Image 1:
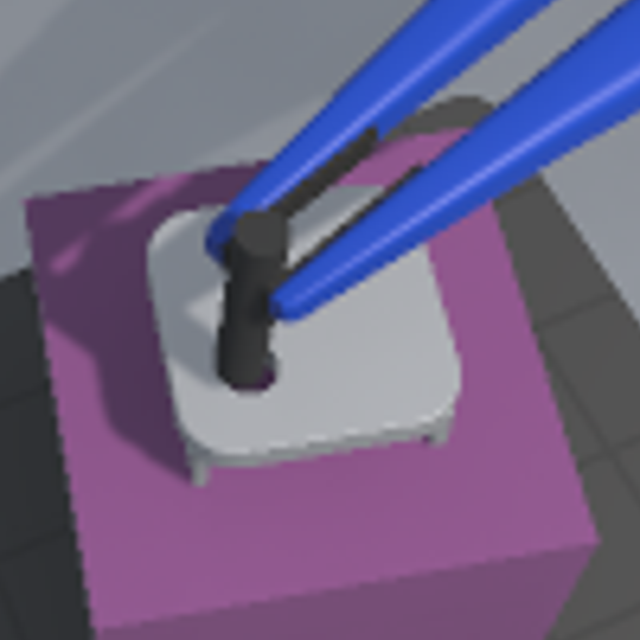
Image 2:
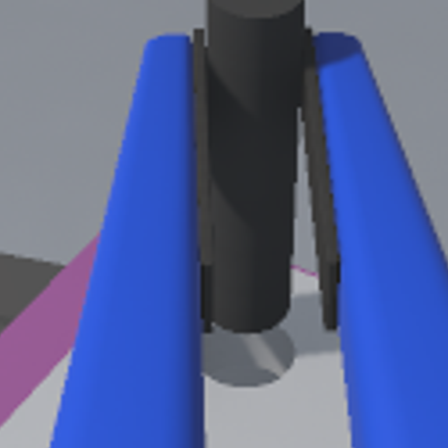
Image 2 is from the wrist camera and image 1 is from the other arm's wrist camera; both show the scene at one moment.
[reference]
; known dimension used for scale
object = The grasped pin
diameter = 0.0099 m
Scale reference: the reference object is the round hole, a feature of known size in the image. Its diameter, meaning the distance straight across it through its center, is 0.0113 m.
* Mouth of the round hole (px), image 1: [250, 368]
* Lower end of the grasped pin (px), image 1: [238, 365]
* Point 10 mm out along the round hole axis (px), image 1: [251, 344]
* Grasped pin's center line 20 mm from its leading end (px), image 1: [249, 309]
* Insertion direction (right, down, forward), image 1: [0.02, 0.48, 0.88]
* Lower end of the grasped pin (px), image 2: [246, 300]
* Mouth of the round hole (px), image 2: [244, 351]
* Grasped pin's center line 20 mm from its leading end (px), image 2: [250, 168]
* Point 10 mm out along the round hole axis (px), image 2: [245, 282]
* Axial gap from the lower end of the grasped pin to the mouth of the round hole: 4.9 mm
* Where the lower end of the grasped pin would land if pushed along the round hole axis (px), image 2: [245, 333]
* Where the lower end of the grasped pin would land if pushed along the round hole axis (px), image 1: [238, 376]
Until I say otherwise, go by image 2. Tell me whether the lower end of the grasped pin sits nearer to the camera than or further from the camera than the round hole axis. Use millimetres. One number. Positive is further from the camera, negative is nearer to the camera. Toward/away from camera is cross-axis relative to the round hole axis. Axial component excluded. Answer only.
2.9
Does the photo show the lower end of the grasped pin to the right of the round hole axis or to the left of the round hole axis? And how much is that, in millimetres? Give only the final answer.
0.1 mm right
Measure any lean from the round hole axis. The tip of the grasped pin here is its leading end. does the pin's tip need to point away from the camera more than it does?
no
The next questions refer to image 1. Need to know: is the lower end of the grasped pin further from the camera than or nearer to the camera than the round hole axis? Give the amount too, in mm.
1.9 mm nearer
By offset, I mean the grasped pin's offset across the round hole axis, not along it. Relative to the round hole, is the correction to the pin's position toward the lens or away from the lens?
Away from the lens
